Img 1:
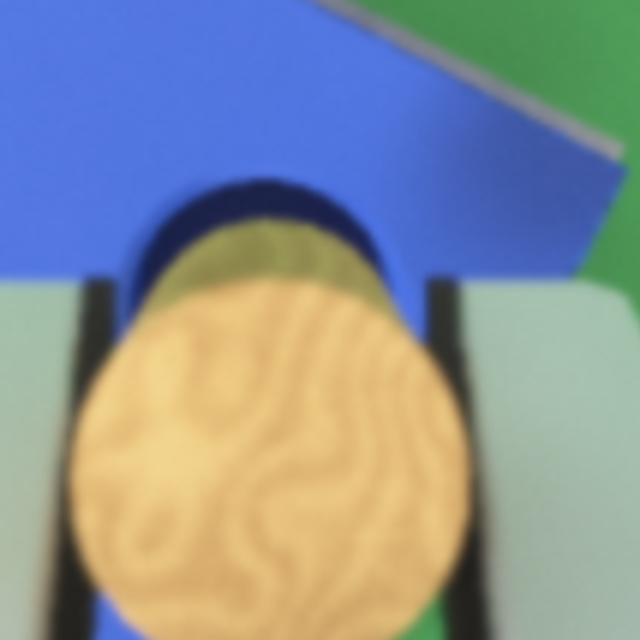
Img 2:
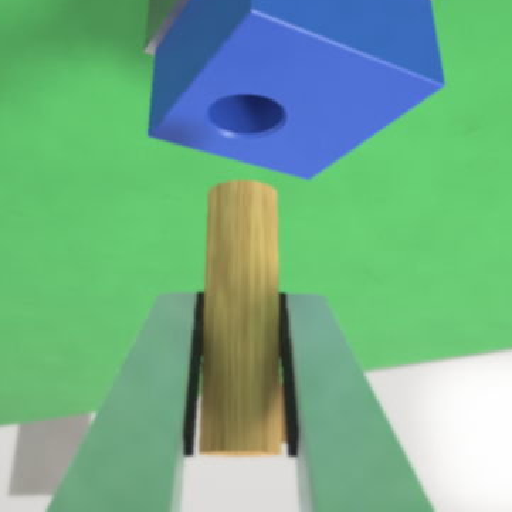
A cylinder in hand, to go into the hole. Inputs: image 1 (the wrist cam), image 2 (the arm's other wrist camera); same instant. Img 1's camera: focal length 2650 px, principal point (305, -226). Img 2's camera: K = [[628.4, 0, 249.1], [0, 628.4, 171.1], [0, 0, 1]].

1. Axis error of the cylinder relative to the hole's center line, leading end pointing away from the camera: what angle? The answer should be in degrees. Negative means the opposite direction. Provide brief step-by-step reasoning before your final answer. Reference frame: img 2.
If it were straight, the cylinder would be seen about 65° from end-on
It's seen about 65° from end-on
Its back end leans 65 - 65 = 0°
Answer: 0

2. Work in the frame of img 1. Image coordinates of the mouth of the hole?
(261, 314)

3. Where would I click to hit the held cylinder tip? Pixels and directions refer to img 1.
(270, 352)

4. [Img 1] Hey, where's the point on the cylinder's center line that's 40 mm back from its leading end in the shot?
(270, 462)

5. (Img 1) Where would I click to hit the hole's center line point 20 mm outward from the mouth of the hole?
(260, 348)

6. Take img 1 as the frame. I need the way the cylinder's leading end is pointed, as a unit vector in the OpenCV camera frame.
[-0.01, 0.12, 0.99]

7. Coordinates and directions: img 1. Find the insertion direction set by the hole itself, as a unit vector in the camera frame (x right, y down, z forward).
[-0.01, 0.12, 0.99]

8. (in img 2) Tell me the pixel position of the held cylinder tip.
(242, 195)

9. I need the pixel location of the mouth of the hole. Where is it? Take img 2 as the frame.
(245, 118)

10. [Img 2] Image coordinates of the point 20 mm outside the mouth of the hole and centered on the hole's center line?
(245, 209)

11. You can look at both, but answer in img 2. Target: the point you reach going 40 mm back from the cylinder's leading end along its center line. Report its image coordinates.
(240, 424)

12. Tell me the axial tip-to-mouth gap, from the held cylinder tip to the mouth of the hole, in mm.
17.4 mm

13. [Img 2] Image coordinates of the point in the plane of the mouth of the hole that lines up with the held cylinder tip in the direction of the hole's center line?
(243, 116)

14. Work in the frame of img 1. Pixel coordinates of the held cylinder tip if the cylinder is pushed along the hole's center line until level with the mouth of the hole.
(270, 322)
